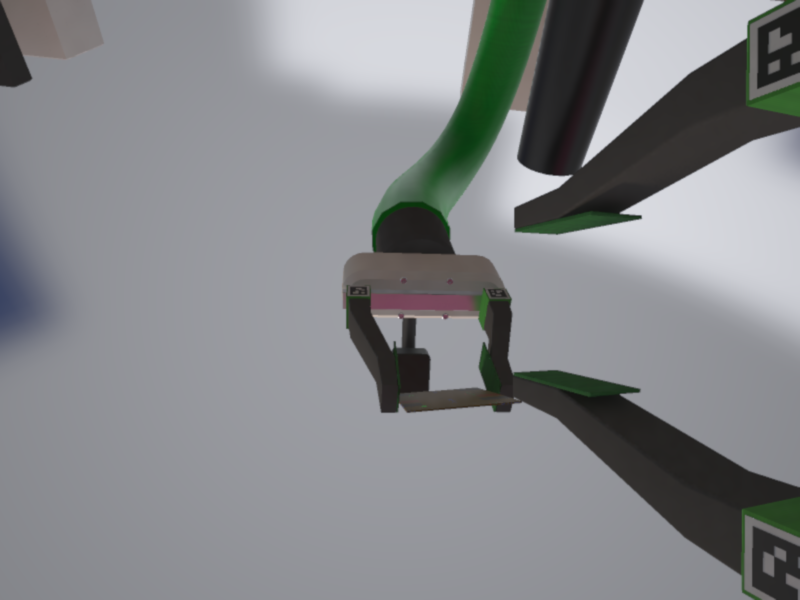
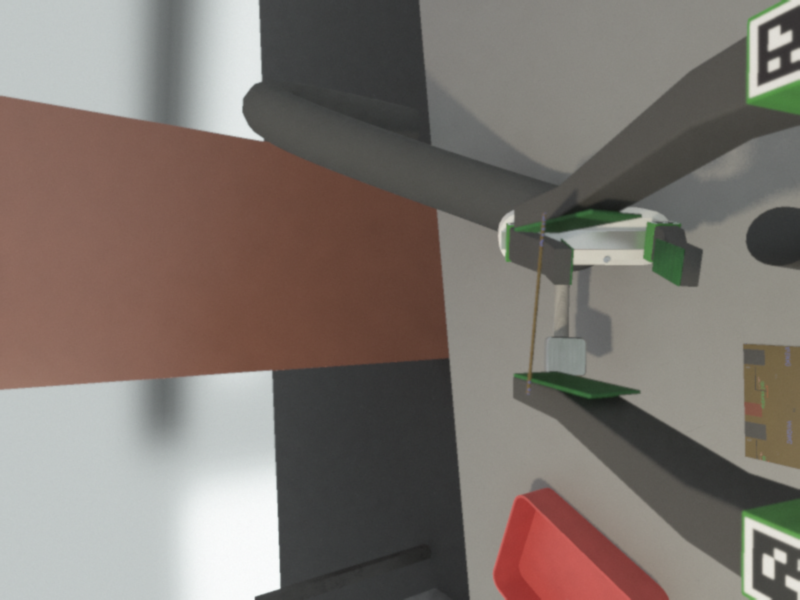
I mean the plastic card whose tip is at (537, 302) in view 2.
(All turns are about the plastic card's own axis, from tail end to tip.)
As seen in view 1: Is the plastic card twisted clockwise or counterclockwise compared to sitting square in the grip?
counterclockwise
